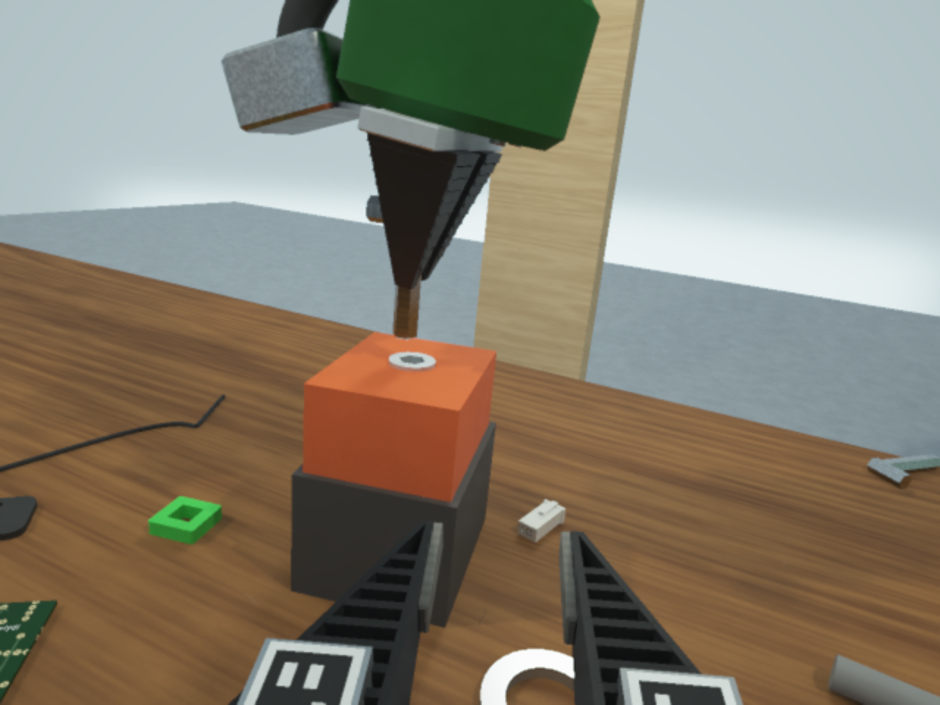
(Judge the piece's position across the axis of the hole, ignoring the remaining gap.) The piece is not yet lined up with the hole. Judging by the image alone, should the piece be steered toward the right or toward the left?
Toward the right

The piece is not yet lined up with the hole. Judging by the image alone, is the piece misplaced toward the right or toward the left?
Toward the left
